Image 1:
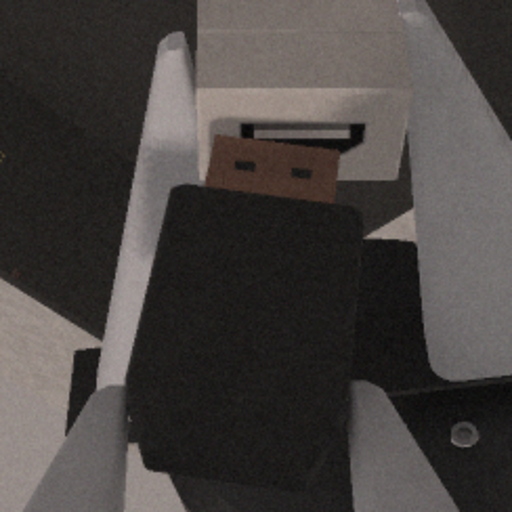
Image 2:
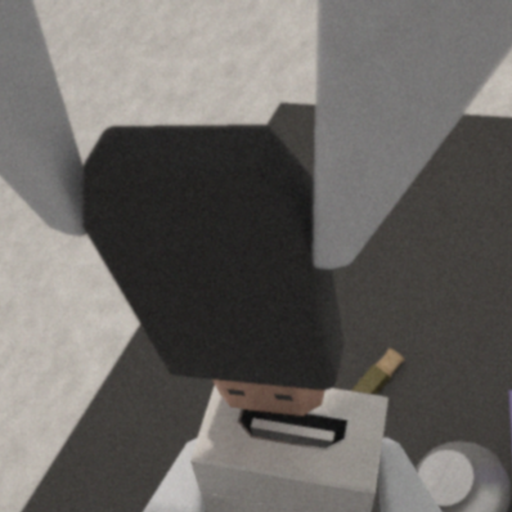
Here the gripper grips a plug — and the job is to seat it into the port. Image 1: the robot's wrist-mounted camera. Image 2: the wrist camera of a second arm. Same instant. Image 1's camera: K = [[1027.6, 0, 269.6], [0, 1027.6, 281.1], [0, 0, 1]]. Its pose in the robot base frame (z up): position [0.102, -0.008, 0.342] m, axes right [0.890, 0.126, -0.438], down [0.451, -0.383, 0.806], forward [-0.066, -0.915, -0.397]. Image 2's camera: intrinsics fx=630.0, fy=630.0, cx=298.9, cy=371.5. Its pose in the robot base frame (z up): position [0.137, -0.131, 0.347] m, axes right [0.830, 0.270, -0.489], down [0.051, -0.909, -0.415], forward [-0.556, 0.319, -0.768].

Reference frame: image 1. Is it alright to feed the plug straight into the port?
Not yet. Tilt the plug's rear end 9.1° right, pivoting on its tip. Shift the plug 3.0 mm right and 1.8 mm to the far side. Then push it straight in.

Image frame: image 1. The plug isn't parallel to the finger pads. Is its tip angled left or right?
Right

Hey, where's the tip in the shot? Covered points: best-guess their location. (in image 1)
(276, 154)

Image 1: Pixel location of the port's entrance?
(301, 138)

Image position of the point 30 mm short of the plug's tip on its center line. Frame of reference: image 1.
(238, 385)

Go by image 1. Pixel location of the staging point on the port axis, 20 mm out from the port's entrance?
(311, 274)

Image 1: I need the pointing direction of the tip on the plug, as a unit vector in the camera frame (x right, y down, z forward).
[0.13, -0.81, 0.58]

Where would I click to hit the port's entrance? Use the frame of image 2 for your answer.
(292, 426)

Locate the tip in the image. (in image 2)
(270, 397)

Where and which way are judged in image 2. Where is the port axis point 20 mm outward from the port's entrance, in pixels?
(290, 334)

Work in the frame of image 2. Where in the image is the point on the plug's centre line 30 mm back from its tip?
(206, 227)

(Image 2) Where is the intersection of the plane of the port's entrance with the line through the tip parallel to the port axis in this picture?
(272, 413)

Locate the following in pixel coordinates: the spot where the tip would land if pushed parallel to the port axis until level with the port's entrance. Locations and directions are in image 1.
(275, 129)
